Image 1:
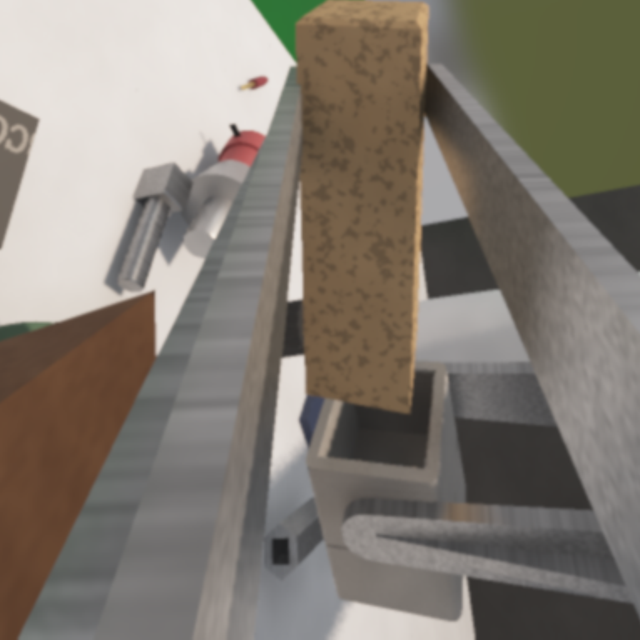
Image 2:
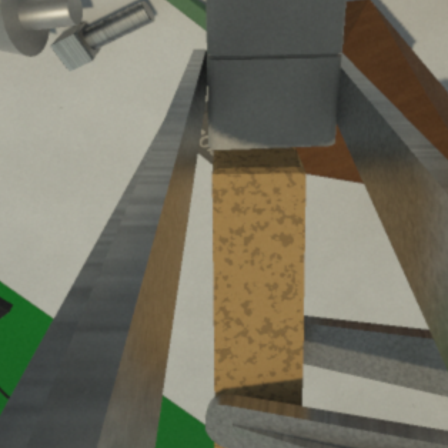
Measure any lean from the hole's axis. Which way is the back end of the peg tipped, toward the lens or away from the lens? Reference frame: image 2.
Toward the lens
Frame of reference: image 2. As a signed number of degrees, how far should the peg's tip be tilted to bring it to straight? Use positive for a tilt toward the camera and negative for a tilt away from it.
+10°
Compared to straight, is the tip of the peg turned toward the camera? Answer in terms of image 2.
No
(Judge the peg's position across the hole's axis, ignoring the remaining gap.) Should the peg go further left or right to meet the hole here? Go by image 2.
right
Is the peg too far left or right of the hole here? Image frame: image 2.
left
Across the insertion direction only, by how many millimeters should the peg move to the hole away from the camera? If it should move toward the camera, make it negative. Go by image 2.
-2.1 mm
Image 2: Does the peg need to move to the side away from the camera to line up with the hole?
No
